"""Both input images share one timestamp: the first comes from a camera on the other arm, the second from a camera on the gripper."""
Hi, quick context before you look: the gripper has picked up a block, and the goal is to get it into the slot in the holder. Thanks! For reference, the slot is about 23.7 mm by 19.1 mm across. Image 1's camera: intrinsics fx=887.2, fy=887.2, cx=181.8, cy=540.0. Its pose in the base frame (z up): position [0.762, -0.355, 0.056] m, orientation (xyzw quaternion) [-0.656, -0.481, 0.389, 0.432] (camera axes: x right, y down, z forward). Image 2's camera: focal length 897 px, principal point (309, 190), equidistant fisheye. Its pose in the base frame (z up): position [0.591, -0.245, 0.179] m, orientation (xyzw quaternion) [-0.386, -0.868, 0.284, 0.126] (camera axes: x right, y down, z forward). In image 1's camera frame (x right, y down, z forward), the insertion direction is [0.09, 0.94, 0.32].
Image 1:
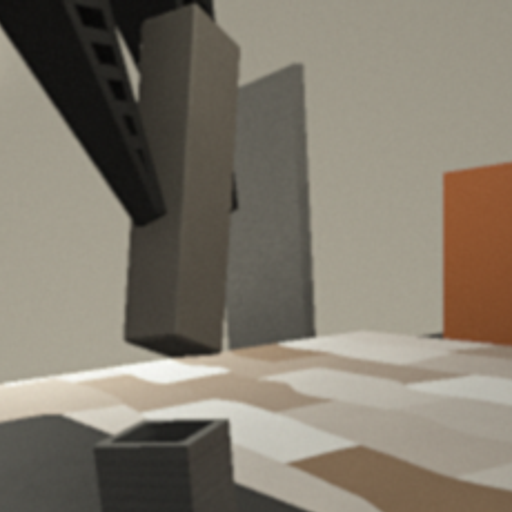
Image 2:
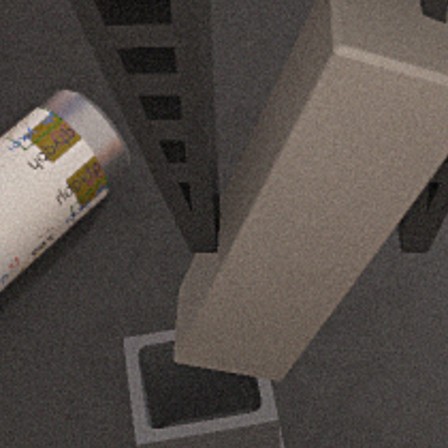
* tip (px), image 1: (173, 349)
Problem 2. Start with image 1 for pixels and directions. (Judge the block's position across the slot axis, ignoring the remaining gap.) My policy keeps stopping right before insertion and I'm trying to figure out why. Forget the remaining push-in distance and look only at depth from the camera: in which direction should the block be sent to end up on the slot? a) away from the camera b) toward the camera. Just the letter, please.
b
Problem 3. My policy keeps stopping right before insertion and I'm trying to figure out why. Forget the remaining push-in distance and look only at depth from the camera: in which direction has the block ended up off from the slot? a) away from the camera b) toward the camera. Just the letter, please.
a
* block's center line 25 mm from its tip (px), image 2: (272, 263)
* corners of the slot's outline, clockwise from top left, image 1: (107, 443), (148, 421), (216, 420), (181, 443)
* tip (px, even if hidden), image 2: (229, 335)
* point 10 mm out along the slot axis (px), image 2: (192, 357)
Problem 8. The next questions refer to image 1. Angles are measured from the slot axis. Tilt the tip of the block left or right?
Right
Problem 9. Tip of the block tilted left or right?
Left
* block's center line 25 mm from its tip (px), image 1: (179, 247)
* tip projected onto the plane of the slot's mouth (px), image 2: (236, 377)
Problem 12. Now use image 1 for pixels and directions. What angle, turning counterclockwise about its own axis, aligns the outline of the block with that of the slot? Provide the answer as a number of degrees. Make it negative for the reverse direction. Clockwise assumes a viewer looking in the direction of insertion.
12
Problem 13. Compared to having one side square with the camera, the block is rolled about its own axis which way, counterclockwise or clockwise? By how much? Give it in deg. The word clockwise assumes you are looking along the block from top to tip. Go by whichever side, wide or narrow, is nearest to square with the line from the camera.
36° clockwise
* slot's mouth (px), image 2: (198, 378)
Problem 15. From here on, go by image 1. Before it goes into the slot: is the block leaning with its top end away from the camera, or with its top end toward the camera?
away
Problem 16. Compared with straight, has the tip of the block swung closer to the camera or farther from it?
closer
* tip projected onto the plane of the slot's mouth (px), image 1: (180, 424)
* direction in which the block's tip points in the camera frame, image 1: [-0.06, 1.00, 0.00]
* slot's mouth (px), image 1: (163, 431)
